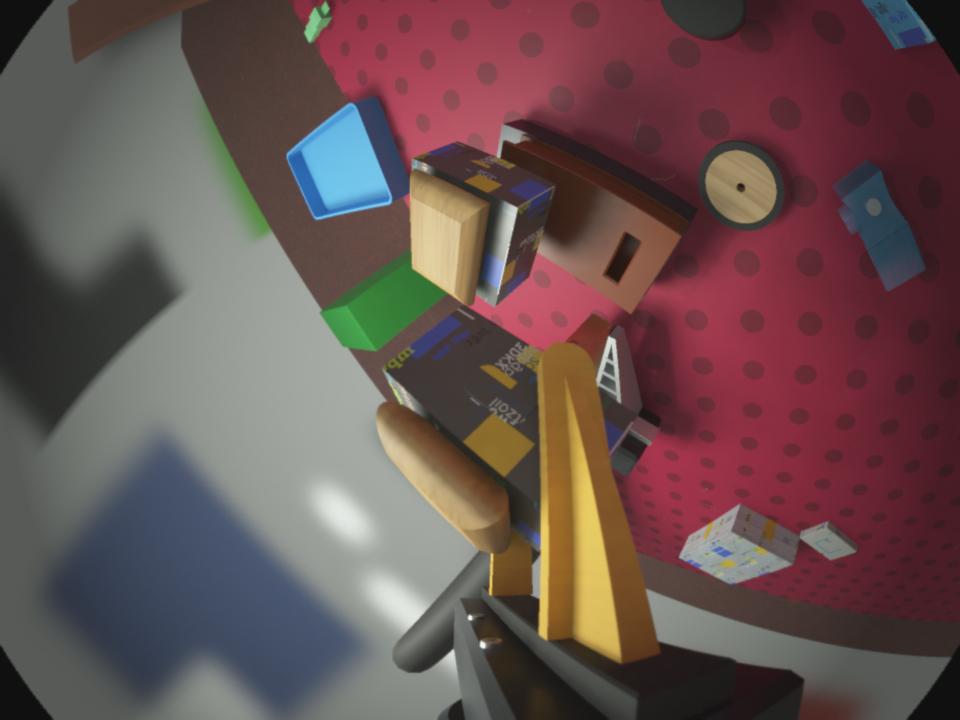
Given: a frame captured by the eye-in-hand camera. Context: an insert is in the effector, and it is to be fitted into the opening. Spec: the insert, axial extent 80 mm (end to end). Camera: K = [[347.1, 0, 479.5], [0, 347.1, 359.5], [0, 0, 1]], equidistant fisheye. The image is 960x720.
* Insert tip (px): [596, 344]
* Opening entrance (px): [621, 259]
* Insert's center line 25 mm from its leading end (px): [557, 388]
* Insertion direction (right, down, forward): [0.63, -0.62, 0.47]
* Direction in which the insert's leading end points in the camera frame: [0.69, -0.61, 0.39]
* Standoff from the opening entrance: 59.4 mm
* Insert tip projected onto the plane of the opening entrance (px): [645, 271]
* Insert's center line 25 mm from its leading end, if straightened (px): [563, 390]
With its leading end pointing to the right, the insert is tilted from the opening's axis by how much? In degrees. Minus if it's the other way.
+4.2
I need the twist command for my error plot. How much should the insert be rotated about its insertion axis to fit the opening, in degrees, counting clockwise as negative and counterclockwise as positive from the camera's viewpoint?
-12.9°
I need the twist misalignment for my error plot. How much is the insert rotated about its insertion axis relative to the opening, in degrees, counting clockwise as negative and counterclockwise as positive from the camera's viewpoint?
12.9°
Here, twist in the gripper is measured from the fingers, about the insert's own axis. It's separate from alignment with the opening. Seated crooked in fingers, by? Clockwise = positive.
-12.8°
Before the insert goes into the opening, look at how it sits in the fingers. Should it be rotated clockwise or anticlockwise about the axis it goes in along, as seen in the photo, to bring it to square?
It should be rotated clockwise.
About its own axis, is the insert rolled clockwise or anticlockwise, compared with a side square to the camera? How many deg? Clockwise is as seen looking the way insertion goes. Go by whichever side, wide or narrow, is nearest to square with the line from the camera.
17.8° anticlockwise
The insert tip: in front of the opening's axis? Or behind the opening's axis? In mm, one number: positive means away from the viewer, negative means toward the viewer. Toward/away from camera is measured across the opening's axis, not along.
-3.3
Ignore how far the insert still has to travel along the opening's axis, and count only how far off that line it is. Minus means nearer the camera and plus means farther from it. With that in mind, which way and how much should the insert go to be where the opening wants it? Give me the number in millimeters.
+3.3 mm
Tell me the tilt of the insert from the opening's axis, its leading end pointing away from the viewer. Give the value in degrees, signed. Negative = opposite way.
-3.9
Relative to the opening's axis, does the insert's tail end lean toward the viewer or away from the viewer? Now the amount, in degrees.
3.9° away
